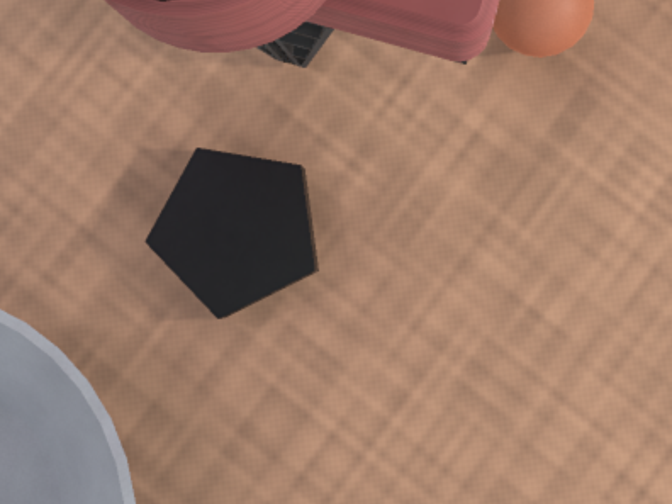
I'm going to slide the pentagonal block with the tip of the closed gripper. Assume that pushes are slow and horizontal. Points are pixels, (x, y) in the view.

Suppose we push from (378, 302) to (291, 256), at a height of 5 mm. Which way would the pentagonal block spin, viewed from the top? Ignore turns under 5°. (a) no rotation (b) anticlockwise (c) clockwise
a
